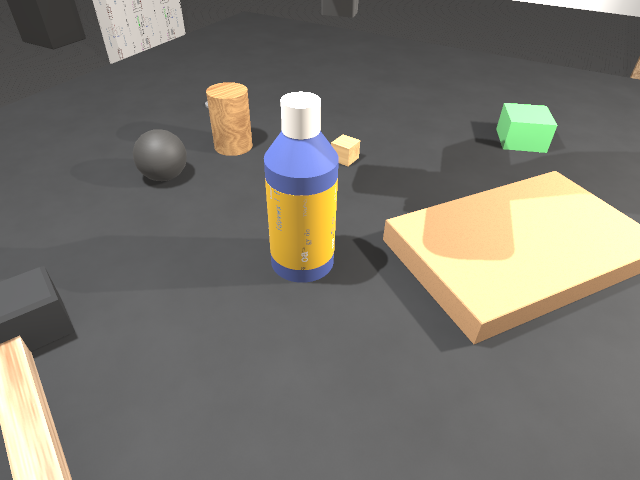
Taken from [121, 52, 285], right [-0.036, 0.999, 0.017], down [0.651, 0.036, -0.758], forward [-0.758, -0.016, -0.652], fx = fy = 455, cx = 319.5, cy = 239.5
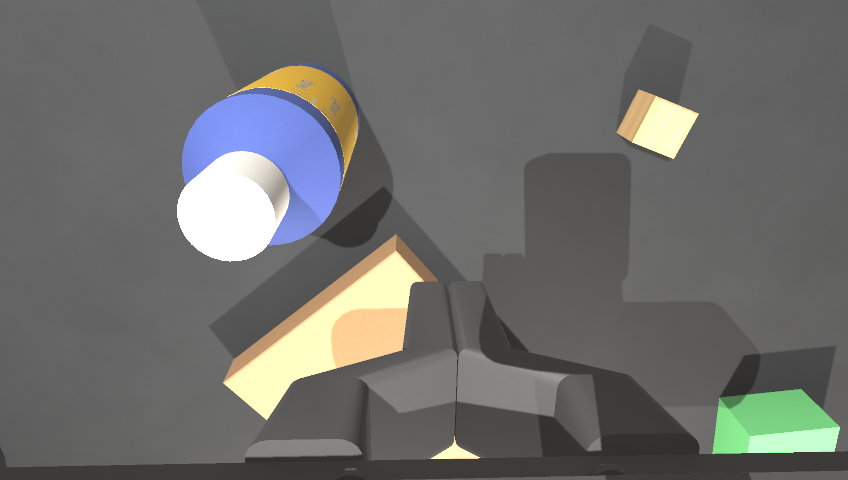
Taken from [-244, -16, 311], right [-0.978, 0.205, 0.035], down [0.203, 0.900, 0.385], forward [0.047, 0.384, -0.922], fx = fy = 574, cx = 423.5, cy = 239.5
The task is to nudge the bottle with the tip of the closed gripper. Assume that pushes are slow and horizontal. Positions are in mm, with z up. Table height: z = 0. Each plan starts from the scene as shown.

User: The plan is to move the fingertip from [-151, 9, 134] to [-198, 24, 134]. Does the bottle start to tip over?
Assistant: Yes.

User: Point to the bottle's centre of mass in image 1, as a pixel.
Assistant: [301, 203]

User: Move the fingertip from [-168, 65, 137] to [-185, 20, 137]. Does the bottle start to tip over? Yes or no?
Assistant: Yes
